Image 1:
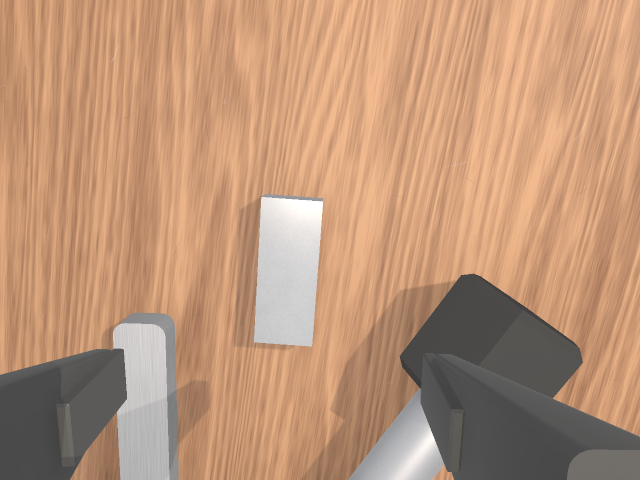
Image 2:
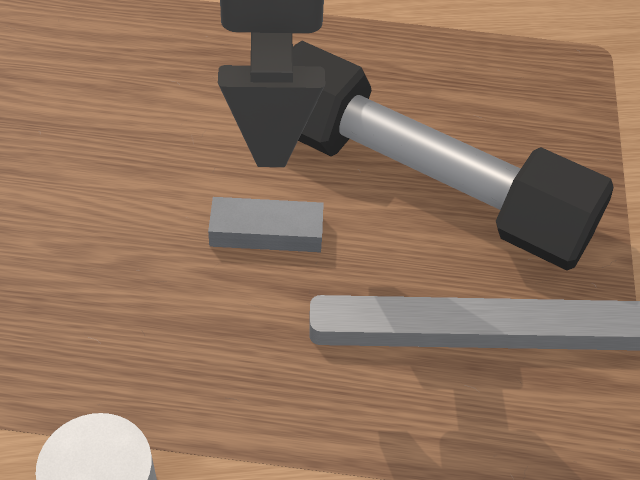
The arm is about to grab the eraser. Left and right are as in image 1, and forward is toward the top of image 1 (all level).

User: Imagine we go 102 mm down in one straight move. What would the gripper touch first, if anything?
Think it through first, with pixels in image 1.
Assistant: Path of the gripper's tip: [273, 375] to [297, 265]
Height above the table: 91 mm to -11 mm
After 92 mm, a finger hits the table at [379, 285].
Answer: The table
